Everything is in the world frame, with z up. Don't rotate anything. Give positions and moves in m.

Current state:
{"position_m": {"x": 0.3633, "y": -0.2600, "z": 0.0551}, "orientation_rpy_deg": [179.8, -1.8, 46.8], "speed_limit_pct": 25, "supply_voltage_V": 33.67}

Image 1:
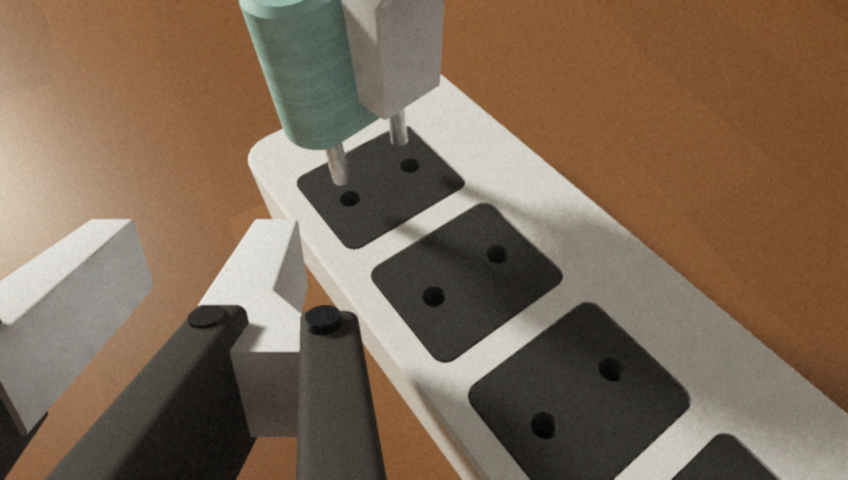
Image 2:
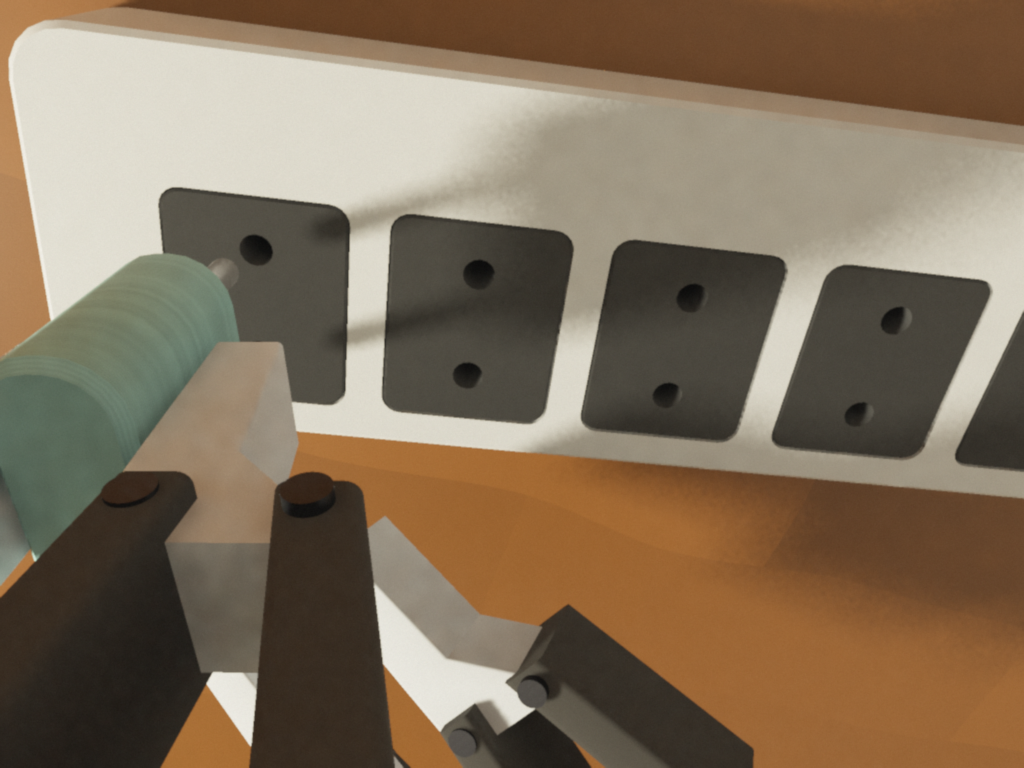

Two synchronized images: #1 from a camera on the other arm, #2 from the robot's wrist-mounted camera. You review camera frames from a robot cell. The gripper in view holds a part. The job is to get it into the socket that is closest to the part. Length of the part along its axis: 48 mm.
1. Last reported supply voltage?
33.67 V

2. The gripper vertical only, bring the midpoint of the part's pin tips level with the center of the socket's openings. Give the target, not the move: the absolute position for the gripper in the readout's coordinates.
{"x": 0.3633, "y": -0.2600, "z": 0.0479}
